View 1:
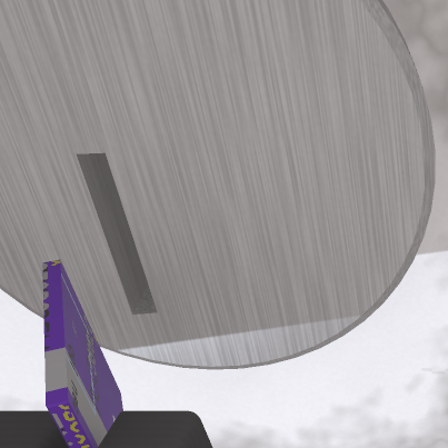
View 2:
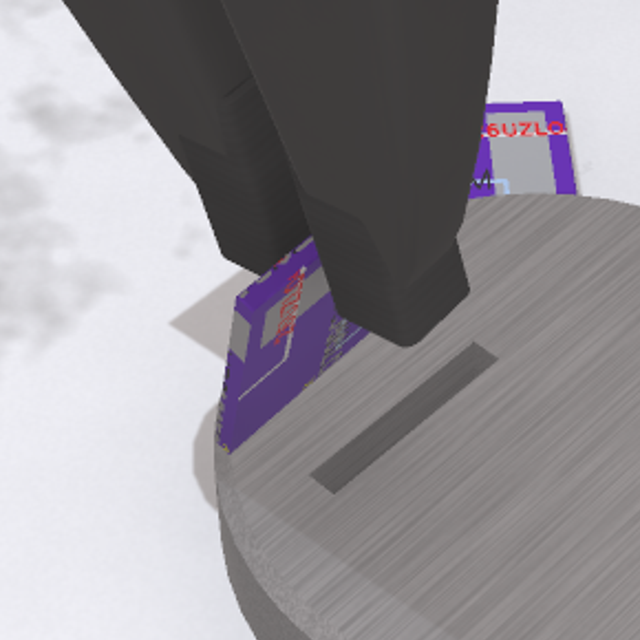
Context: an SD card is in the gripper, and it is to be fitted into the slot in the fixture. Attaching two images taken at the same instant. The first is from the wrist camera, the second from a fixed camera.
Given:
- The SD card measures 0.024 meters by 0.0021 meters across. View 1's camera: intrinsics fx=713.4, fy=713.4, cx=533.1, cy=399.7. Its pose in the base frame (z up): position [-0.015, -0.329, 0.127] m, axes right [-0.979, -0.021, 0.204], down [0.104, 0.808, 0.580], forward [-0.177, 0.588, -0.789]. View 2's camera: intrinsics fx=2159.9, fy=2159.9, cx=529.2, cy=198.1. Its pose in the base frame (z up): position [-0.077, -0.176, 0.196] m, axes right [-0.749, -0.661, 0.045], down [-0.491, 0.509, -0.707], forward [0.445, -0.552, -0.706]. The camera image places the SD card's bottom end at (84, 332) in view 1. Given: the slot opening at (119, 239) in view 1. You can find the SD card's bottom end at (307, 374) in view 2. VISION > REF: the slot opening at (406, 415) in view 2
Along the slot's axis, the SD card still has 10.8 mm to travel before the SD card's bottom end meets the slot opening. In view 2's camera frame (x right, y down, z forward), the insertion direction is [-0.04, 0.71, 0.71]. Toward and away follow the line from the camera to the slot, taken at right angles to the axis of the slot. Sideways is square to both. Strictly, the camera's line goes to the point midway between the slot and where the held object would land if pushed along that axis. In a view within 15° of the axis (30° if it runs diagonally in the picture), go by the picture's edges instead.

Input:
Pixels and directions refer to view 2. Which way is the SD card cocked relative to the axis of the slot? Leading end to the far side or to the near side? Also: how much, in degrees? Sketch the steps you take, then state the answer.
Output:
Leading end at (307, 374)
20 mm back along its center line: (327, 285)
If it were straight, that would be at (301, 239)
The difference has a component of 39.7 px to the near side
At about 7.62 px/mm, that's 39.7 / 7.62 = 5.2 mm
Its back end leans asin(5.2 / 20) = 15° that way, so its leading end points to the far side
So: Far side, 15°
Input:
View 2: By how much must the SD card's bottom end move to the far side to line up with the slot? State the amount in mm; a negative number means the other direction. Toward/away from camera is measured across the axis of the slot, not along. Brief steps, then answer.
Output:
View 2: leading end at (307, 374), slot at (406, 415)
View 1: leading end at (84, 332), slot at (119, 239)
Let g be the gap along the axis, d the offset away from view 2's camera, and s the offset to the right in view 2
s ≈ -10.3 mm
In view 2 it looks 4.1 mm out along the axis: 0.63 g + 0.77 d + 0.03 s = 4.1
In view 1 it looks 2.5 mm across the axis (right is positive): -1.0 d + 0.06 s = 2.5
Solving: g = 10.8 mm, d = -3.1 mm
So: 3.1
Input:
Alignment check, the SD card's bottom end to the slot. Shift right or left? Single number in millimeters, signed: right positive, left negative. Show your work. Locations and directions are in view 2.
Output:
Leading end at (307, 374), slot at (406, 415)
Gap along the axis ≈ 10.8 mm
Pushed straight in, it lands at (310, 440)
Its miss has a component of 96.8 px left
Scale that way ≈ 9.38 px/mm
Offset = 96.8 / 9.38 = 10.3 mm
So: 10.3
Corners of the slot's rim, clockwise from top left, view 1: (76, 154), (105, 153), (157, 312), (132, 314)
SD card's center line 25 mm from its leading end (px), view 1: (94, 442)
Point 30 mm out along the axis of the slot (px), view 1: (55, 341)
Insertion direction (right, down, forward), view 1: [-0.20, -0.58, 0.79]
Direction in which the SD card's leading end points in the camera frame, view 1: [-0.46, -0.60, 0.65]
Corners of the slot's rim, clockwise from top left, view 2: (308, 475), (474, 341), (499, 359), (334, 494)
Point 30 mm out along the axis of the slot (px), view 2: (407, 220)
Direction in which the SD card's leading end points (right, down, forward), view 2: [-0.18, 0.50, 0.85]
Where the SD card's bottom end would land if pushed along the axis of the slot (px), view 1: (104, 297)
